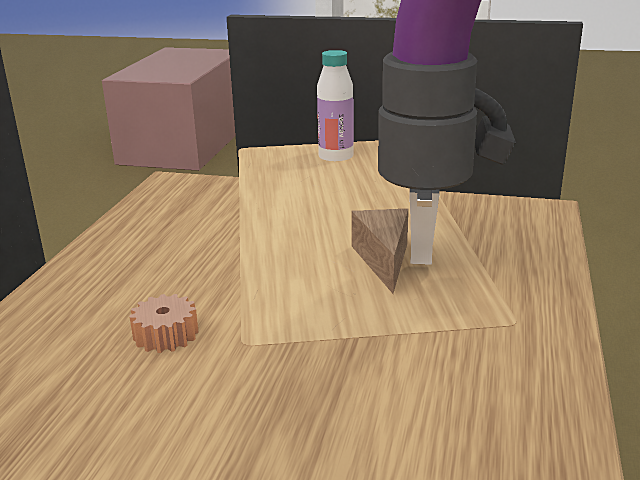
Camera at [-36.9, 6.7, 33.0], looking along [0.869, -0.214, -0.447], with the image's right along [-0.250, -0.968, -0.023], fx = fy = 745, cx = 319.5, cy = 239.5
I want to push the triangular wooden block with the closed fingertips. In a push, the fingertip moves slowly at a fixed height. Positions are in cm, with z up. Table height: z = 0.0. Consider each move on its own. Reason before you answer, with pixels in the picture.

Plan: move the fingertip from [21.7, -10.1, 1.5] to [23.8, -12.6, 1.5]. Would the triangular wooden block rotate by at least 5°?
Center of mass: [384, 242]
Path: [345, 249] to [364, 236]
Looking along the push, its line passes 2.6 cm left of the center of mass.
Pushing on the left turns it clockwise.
Answer: Yes

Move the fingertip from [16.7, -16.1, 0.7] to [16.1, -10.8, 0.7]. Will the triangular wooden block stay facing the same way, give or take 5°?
Center of mass: [384, 242]
Path: [426, 273] to [372, 285]
Looking along the push, its line passes 4.9 cm left of the center of mass.
Pushing on the left turns it clockwise.
Answer: No.

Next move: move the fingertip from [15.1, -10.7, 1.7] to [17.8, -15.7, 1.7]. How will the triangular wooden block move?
Center of mass: [384, 242]
Path: [374, 281] to [418, 258]
Looking along the push, its line passes 4.1 cm right of the center of mass.
Pushing on the right turns it counterclockwise.
Answer: It slides, and turns counterclockwise by about 50° (seen from above).
